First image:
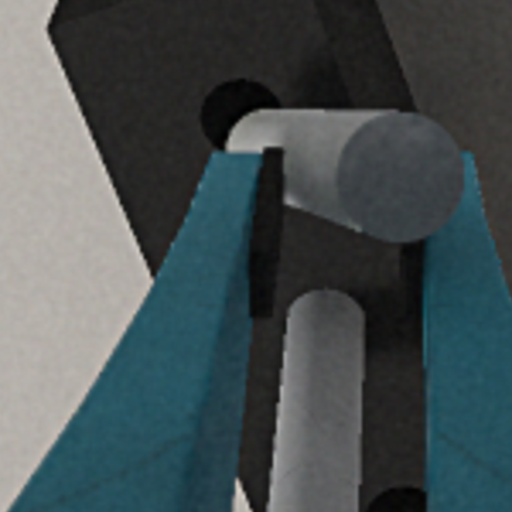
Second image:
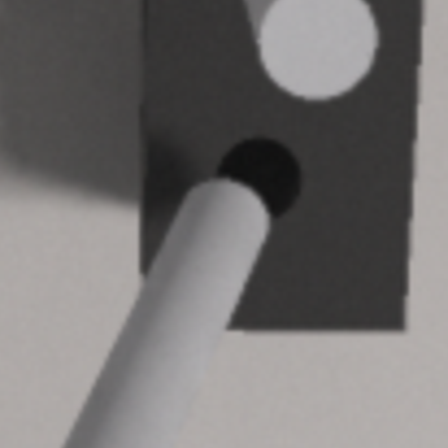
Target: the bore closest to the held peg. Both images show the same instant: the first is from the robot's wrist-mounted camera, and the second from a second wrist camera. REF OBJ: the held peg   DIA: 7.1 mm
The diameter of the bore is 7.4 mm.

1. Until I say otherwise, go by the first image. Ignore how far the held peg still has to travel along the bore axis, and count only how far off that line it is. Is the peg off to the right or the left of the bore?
It's off to the right.
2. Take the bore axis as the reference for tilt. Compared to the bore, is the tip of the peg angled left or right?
Left.
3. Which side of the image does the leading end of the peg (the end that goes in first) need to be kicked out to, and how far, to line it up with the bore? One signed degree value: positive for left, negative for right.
-6°
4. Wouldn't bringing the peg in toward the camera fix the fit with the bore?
No
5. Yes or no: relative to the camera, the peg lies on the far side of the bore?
No
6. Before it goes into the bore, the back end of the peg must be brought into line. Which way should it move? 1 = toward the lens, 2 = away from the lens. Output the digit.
2
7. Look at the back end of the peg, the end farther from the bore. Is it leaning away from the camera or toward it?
Toward it
